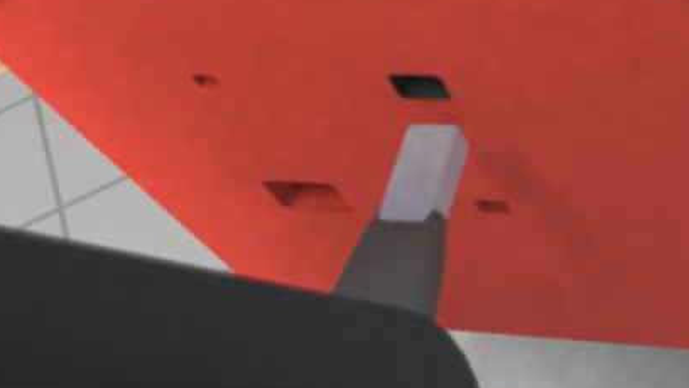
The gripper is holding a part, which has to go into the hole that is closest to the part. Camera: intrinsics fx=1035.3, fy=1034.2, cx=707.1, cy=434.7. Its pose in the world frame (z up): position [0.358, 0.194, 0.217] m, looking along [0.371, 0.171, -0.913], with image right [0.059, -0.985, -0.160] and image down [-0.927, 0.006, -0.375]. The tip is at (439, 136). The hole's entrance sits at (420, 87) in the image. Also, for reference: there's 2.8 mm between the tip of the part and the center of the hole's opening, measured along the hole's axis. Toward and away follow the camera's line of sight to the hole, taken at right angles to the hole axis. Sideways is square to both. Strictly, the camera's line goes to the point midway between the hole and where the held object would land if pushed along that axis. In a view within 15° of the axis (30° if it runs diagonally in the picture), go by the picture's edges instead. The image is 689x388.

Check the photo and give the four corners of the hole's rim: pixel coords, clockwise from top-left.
(384, 73), (439, 75), (454, 101), (401, 99)

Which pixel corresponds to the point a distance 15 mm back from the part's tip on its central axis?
(390, 285)

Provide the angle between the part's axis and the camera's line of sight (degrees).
55°

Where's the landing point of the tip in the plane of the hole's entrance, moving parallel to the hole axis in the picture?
(447, 109)

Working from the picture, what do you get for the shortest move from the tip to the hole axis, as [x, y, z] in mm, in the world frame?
[0.1, 1.3, 2.8]

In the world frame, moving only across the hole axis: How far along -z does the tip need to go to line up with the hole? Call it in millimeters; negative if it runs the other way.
-2.8

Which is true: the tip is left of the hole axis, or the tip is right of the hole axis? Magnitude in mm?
Right, 2.7 mm

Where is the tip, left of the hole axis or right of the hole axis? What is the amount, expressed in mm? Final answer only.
Right, 2.7 mm

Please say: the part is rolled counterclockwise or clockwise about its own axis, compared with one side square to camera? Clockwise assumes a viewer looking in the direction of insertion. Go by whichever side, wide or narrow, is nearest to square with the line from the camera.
Counterclockwise

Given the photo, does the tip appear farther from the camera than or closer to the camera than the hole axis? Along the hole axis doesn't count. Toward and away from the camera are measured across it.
Farther

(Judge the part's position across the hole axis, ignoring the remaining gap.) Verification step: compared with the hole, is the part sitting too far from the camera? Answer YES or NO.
YES

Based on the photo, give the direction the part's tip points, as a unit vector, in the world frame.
[0.99, -0.10, -0.04]

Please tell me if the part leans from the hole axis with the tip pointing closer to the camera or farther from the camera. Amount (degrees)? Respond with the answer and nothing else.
Farther, 2°

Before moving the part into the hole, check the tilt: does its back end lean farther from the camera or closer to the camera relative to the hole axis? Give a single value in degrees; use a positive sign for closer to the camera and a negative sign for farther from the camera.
2
